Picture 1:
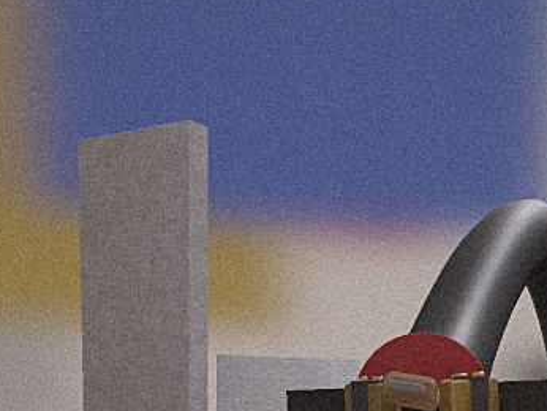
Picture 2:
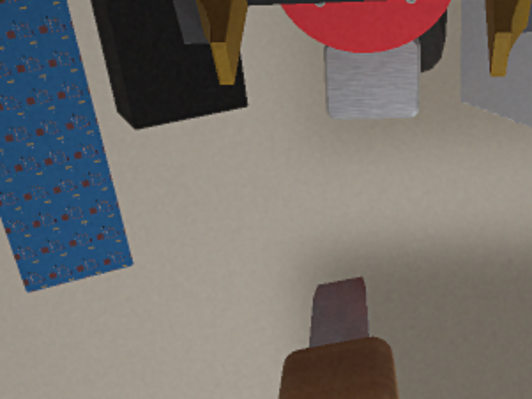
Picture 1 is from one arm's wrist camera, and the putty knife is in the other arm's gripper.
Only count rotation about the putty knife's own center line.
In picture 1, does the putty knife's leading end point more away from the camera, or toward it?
toward

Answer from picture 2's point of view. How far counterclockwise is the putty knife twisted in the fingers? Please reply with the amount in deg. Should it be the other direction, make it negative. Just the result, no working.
11.5

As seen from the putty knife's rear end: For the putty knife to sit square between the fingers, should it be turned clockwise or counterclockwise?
clockwise

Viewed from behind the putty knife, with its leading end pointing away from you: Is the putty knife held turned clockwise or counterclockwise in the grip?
counterclockwise

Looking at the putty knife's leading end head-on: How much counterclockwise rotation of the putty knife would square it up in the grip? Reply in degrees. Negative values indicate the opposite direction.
11.5

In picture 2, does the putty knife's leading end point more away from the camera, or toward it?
away
